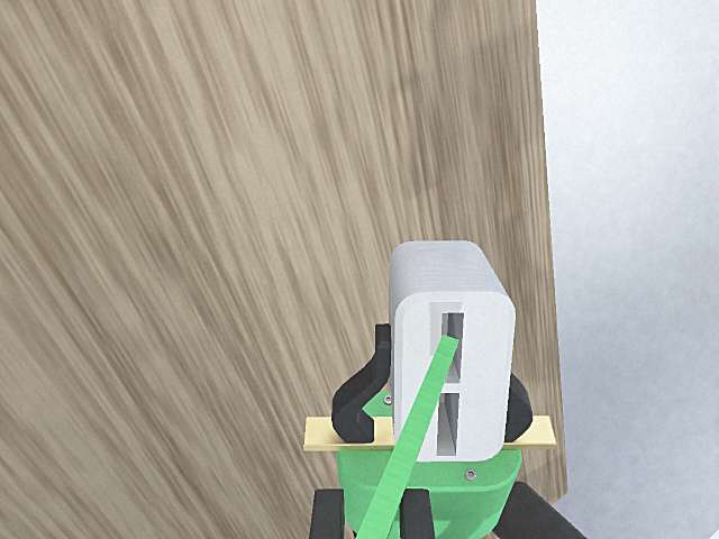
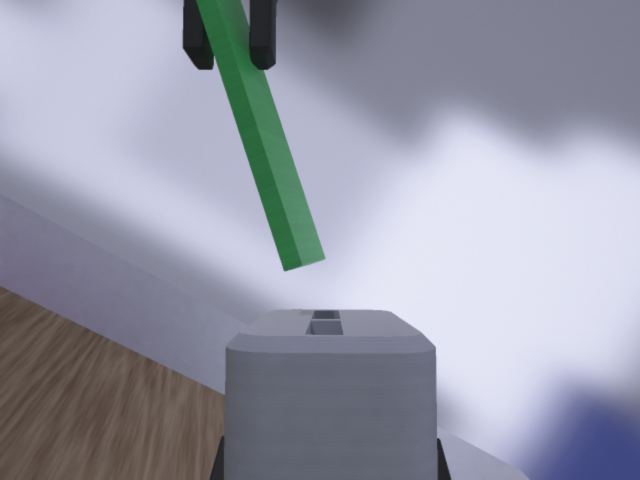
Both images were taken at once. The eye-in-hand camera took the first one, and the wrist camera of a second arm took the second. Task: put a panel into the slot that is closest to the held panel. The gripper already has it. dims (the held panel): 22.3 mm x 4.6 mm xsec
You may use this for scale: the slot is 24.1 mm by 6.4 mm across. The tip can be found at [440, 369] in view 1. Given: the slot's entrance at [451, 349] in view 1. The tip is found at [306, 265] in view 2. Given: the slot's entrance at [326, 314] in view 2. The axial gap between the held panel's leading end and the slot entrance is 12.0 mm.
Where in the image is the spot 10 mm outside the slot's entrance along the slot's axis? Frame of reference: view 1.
[456, 366]

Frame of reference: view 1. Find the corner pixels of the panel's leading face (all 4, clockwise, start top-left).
[443, 334], [459, 339], [437, 403], [422, 397]

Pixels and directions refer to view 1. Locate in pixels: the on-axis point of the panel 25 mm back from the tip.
[419, 422]

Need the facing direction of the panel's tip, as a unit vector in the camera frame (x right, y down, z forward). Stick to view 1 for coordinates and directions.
[0.33, -0.36, 0.87]

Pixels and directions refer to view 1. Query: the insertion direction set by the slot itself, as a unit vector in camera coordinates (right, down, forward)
[0.01, -0.36, 0.93]

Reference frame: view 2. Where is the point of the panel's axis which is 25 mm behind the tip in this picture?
[275, 169]

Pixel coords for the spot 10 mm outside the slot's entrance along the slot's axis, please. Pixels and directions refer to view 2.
[326, 273]

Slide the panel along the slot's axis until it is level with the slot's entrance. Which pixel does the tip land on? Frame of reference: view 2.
[306, 314]

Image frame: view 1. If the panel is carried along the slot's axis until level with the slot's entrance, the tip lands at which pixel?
[435, 348]

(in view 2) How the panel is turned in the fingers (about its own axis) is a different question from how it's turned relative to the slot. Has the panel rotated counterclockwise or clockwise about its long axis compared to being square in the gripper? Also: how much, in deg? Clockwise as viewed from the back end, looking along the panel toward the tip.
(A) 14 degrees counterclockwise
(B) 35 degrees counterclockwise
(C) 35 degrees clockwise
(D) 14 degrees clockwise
D

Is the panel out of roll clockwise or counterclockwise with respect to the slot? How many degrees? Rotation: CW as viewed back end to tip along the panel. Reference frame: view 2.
14 degrees clockwise

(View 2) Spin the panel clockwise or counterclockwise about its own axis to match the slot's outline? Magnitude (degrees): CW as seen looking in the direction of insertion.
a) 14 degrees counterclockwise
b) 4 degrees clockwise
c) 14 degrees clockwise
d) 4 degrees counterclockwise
a

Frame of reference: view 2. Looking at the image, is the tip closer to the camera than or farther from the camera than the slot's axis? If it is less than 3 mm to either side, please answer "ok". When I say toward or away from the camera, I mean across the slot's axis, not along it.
ok
